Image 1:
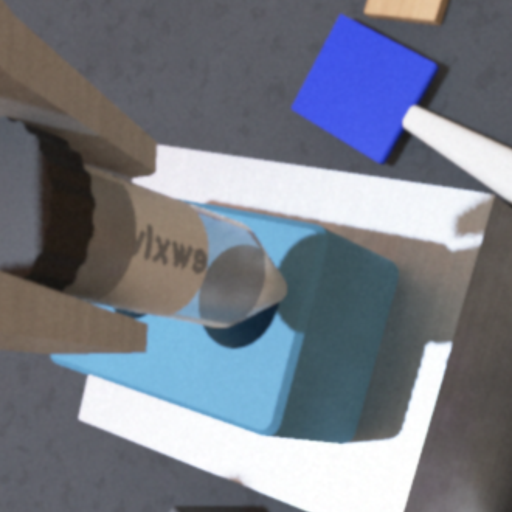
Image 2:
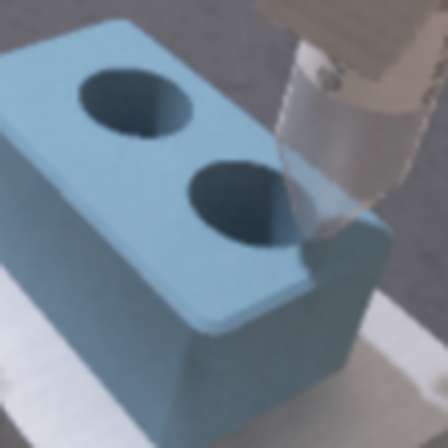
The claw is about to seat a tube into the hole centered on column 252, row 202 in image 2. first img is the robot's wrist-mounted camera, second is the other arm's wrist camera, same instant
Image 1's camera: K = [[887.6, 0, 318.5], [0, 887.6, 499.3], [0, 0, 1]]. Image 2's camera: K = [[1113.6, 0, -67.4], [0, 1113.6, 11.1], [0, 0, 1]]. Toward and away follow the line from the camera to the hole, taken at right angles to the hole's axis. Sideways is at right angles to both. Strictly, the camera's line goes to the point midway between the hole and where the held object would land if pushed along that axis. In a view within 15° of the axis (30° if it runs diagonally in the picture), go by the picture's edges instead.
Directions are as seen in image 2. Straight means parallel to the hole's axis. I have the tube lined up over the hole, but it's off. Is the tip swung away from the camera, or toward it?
Away from the camera.
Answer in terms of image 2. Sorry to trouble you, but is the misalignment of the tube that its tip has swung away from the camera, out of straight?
Yes
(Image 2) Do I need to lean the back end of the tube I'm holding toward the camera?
No.
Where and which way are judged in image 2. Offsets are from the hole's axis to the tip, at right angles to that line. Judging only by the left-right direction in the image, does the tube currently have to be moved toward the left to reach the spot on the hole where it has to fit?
Yes
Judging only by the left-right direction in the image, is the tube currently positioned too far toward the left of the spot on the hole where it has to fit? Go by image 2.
No
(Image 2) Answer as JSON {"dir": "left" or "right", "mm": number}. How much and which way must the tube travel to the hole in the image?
{"dir": "left", "mm": 9.5}
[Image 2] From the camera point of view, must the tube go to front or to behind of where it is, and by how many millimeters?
To behind, 2.6 mm
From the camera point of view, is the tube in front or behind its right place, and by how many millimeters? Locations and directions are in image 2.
In front, 2.6 mm
